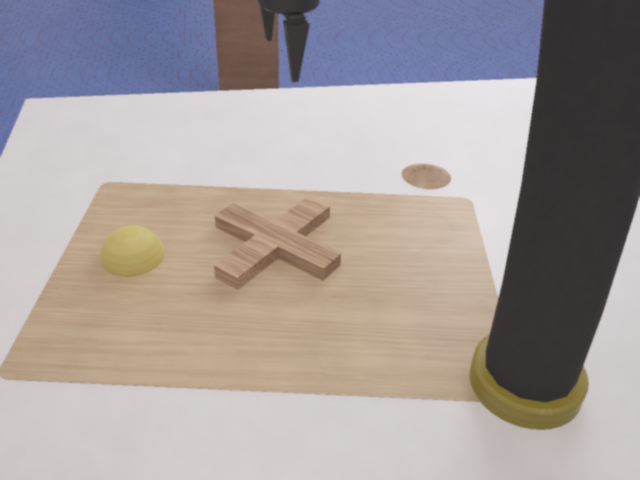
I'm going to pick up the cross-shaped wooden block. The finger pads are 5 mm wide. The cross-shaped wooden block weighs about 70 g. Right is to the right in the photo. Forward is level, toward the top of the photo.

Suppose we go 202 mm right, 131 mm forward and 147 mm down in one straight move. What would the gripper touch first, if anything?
Nothing
